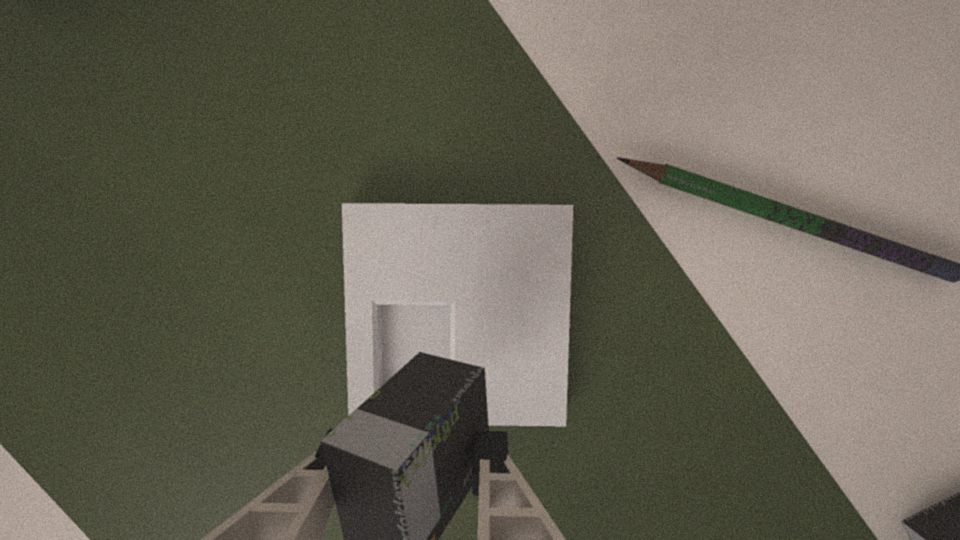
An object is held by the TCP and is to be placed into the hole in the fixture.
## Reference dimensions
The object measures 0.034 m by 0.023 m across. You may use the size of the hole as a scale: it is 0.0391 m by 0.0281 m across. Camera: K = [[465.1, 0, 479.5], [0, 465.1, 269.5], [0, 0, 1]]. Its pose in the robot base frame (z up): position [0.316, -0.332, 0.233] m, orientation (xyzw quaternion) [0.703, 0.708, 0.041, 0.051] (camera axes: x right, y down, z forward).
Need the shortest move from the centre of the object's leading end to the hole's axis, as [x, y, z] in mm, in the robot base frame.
[-5.5, -18.4, 0.0]

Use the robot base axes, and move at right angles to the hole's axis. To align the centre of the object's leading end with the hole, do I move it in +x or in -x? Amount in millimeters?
5.5 mm -x

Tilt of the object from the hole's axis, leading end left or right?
right

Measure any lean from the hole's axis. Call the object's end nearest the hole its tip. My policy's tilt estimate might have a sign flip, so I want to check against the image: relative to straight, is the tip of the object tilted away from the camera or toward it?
The tip is tilted toward the camera.

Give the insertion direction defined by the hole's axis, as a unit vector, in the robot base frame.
[0.00, 0.00, -1.00]

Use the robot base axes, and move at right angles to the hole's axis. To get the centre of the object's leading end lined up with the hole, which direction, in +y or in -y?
-y
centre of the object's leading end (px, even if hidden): (456, 404)
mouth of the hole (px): (413, 355)
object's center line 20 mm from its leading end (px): (421, 446)
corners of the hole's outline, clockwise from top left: (376, 305), (450, 306), (450, 404), (378, 403)
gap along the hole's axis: 31.6 mm
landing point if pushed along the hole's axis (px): (461, 370)
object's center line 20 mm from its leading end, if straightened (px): (451, 434)
